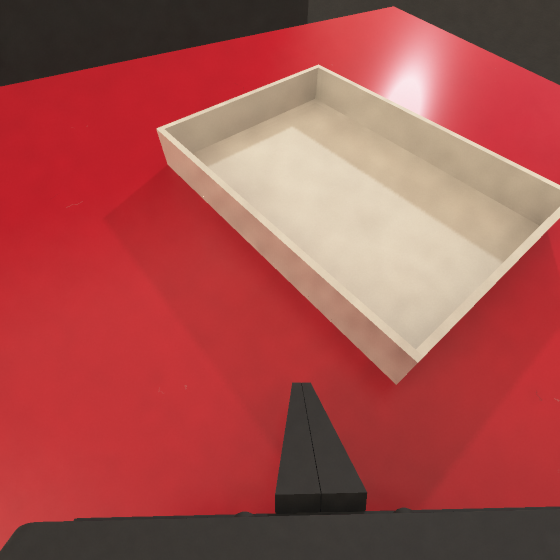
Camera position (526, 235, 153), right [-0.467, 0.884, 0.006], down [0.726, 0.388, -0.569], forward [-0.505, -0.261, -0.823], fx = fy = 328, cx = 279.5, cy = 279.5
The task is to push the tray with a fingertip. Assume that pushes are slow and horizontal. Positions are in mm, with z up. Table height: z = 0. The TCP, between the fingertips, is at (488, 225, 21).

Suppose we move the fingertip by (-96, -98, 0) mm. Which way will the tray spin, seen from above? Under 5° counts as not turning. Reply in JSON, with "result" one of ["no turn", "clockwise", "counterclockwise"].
{"result": "clockwise"}
